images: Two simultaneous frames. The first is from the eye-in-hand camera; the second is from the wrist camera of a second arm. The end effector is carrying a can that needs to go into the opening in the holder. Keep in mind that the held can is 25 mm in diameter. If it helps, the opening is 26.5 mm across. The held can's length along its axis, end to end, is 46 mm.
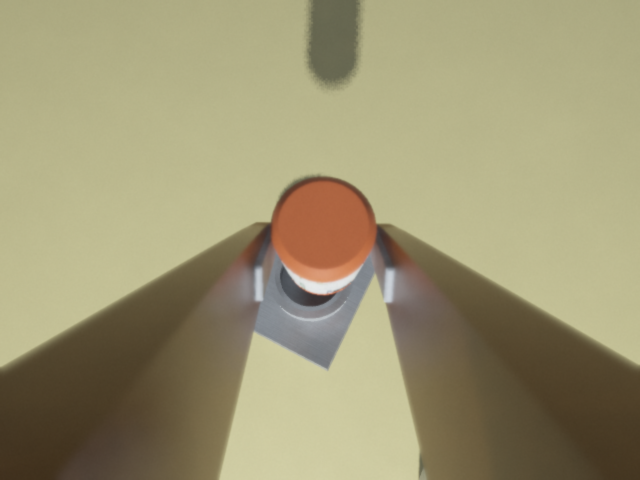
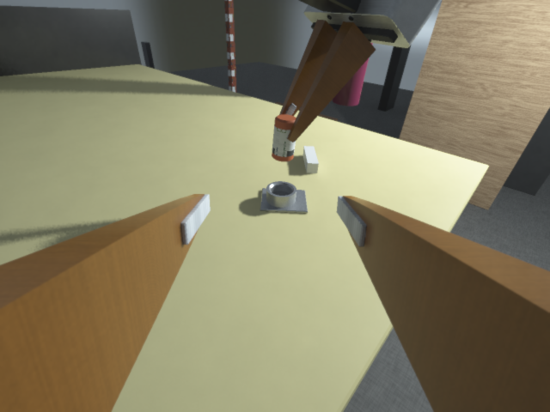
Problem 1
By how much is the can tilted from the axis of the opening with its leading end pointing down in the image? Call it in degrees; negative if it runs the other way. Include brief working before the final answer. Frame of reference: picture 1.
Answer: Leading end at (323, 258)
30 mm back along its center line: (323, 239)
If it were straight, that would be at (324, 234)
The difference has a component of 5.3 px down in the image
At about 3.6 px/mm, that's 5.3 / 3.6 = 1.5 mm
Its back end leans asin(1.5 / 30) = 3° that way, so its leading end points up in the image
Final answer: -3
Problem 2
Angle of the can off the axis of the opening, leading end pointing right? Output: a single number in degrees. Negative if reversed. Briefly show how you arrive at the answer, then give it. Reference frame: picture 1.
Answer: Leading end at (323, 258)
30 mm back along its center line: (323, 239)
If it were straight, that would be at (324, 234)
The difference has a component of 0.9 px left
At about 3.73 px/mm, that's 0.9 / 3.73 = 0.2 mm
Its back end leans asin(0.2 / 30) = 0° that way
Final answer: 0
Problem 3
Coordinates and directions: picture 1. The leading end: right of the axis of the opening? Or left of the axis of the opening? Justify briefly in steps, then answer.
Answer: Leading end at (323, 258), opening at (310, 274)
Gap along the axis ≈ 38.7 mm
Pushed straight in, it lands at (322, 277)
Its miss has a component of 11.4 px right
Scale that way ≈ 2.36 px/mm
Offset = 11.4 / 2.36 = 4.8 mm
Final answer: right
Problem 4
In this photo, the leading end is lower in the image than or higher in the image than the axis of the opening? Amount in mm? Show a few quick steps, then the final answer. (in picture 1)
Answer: Leading end at (323, 258), opening at (310, 274)
Gap along the axis ≈ 38.7 mm
Pushed straight in, it lands at (322, 277)
Its miss has a component of 2.8 px down in the image
Scale that way ≈ 2.33 px/mm
Offset = 2.8 / 2.33 = 1.2 mm
Final answer: 1.2 mm lower
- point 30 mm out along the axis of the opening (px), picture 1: (309, 260)
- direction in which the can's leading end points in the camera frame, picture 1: [-0.01, 0.21, 0.98]
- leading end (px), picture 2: (282, 157)
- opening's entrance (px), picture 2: (281, 188)
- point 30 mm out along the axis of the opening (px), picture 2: (282, 166)
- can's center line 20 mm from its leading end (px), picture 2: (284, 141)
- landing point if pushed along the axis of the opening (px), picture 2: (280, 186)
